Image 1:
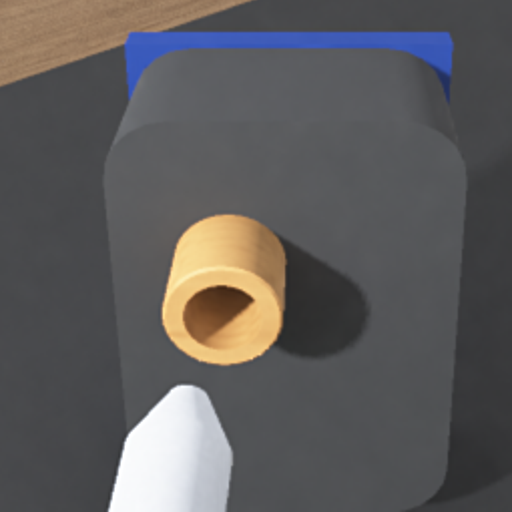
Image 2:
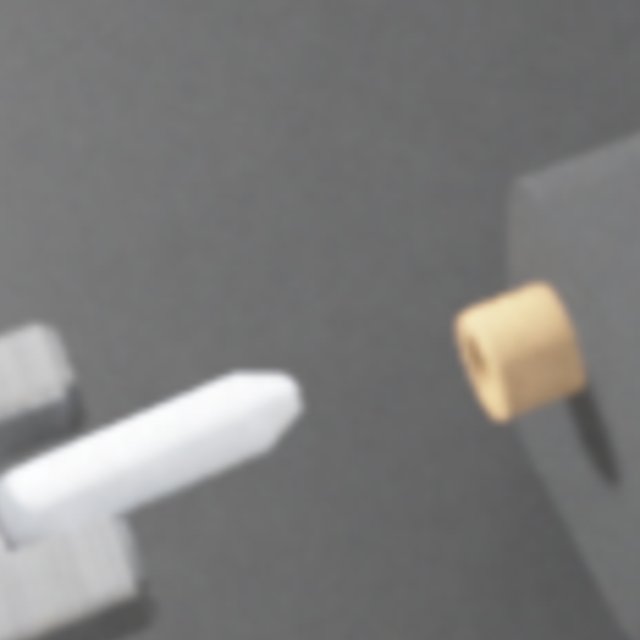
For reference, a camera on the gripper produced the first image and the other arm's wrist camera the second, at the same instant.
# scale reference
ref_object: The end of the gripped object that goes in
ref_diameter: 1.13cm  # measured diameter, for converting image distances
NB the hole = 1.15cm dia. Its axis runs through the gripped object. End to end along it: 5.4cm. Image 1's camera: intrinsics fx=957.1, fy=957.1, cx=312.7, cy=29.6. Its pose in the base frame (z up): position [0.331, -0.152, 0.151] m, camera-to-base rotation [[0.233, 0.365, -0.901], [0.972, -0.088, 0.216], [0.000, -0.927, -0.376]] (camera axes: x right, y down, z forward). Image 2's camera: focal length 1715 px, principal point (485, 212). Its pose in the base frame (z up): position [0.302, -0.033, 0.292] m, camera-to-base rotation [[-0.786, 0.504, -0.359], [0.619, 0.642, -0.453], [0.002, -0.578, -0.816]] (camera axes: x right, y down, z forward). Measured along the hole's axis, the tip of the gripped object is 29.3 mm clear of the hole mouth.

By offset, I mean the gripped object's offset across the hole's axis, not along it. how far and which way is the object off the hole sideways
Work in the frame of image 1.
2.7 mm left
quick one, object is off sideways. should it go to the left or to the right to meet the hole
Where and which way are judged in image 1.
to the right
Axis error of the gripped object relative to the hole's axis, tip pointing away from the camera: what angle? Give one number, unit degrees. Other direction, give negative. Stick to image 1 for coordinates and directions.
-9
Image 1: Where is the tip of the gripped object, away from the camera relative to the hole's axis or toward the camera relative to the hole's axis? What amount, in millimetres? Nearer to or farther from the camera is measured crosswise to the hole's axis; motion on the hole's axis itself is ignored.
12.3 mm toward
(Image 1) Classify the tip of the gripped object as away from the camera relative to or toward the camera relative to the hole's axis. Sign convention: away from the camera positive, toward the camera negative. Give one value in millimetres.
-12.3
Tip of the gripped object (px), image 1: (188, 398)
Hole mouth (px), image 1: (222, 318)
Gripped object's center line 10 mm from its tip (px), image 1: (173, 481)
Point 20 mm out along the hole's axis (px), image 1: (208, 423)
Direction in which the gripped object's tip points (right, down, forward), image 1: [0.04, -0.52, 0.86]
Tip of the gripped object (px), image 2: (295, 393)
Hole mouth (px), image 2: (481, 368)
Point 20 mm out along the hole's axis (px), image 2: (361, 415)
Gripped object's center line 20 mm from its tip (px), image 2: (167, 449)
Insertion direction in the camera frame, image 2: [0.91, -0.34, 0.24]
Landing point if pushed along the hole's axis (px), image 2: (479, 321)
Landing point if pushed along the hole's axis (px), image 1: (214, 244)
